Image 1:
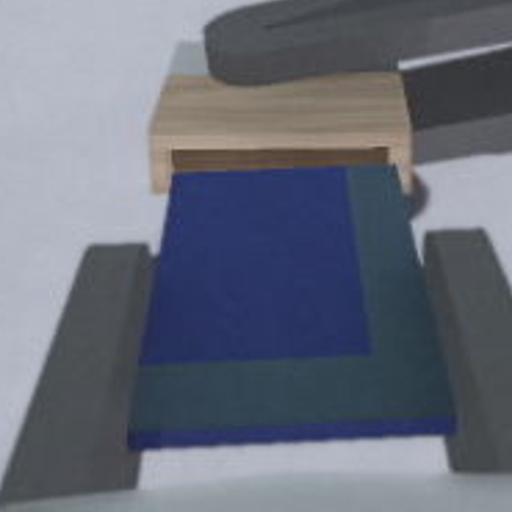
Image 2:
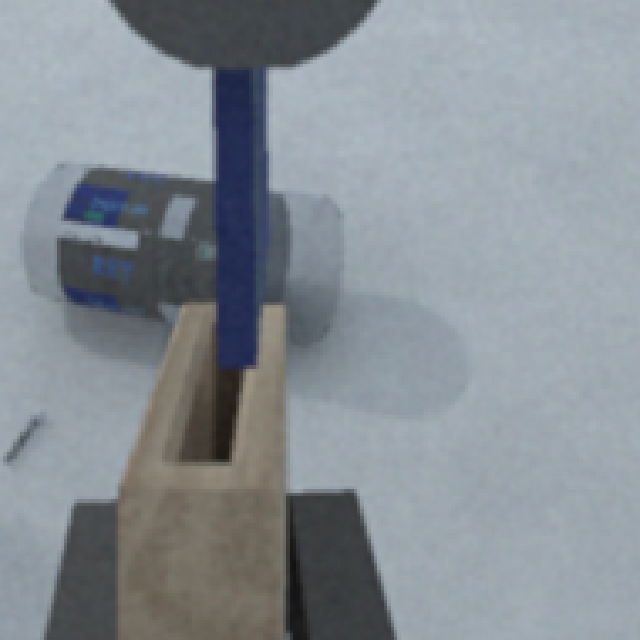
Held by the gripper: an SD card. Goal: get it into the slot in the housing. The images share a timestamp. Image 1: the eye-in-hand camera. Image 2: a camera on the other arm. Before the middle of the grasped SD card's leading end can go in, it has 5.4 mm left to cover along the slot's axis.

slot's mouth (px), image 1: (279, 163)
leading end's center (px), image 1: (285, 176)
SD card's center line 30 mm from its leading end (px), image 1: (292, 410)
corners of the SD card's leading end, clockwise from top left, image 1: (172, 172), (396, 162), (396, 180), (173, 189)
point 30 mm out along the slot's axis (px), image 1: (265, 374)
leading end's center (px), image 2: (248, 292)
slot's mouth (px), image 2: (219, 372)
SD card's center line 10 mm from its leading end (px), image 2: (245, 135)
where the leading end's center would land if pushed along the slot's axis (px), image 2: (248, 377)
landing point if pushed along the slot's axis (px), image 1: (286, 148)
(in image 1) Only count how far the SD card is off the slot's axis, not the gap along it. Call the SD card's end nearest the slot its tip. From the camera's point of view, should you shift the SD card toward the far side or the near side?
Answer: The far side
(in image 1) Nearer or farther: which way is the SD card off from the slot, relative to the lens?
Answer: Nearer
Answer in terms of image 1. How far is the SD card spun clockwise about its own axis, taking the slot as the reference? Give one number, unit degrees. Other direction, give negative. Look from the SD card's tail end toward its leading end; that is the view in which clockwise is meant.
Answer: 0
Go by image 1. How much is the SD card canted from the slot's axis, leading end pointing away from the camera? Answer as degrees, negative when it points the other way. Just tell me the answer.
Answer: 0
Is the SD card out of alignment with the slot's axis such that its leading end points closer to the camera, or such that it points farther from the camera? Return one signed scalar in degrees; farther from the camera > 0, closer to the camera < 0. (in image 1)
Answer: 0
